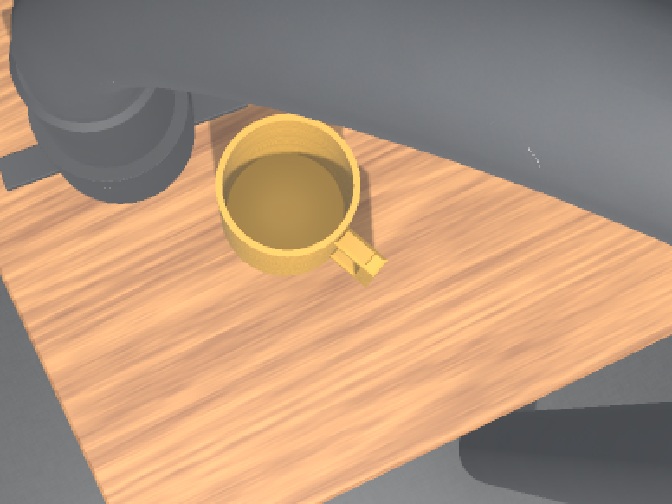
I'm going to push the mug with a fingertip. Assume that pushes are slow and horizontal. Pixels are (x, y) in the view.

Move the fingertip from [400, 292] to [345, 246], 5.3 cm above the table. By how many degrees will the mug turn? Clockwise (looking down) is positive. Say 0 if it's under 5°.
0
